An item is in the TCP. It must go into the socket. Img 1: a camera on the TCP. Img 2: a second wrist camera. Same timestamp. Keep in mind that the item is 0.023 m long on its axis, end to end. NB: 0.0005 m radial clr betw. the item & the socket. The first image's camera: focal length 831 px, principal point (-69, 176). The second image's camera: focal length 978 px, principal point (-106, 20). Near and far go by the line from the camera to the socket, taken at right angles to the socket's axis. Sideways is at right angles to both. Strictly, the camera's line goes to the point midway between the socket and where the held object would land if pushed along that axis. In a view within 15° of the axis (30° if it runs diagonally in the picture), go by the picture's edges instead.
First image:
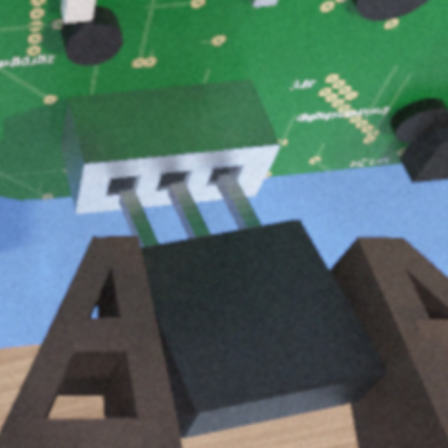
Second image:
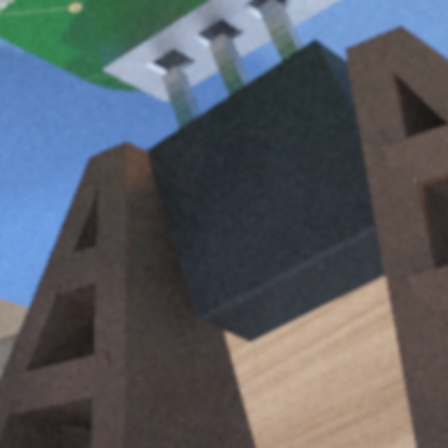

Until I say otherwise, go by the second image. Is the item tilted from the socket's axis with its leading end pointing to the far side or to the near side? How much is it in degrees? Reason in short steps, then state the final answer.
If it were straight, the item would be seen about 55° from end-on
It's seen about 50° from end-on
Its back end leans 55 - 50 = 5° to the near side, so its leading end points to the far side
So: Far side, 5 degrees
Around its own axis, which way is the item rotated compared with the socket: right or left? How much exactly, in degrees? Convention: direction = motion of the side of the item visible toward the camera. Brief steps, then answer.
Across its leading end, its midline runs from (167, 79) to (278, 1)
Matched to the socket, that would run from (168, 80) to (277, 0)
So it's rolled about 2° right
So: Right, 2 degrees
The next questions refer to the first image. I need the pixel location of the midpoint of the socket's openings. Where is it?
(173, 180)
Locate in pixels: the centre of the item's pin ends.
(176, 187)
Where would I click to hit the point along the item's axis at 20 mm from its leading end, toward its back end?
(265, 373)
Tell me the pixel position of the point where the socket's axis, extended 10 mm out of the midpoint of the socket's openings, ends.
(202, 269)
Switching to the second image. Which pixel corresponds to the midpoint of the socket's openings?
(218, 34)
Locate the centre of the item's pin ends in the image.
(220, 42)
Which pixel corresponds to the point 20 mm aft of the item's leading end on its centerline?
(304, 245)
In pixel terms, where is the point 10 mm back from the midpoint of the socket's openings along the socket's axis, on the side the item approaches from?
(247, 134)
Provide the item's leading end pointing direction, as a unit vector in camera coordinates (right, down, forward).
[-0.06, -0.70, 0.71]
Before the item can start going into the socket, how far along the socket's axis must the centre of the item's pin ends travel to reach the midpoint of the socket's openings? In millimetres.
0.8 mm
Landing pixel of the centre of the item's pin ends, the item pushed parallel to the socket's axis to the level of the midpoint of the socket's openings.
(218, 34)
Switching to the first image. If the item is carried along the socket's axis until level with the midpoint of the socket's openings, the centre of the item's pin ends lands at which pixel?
(173, 180)
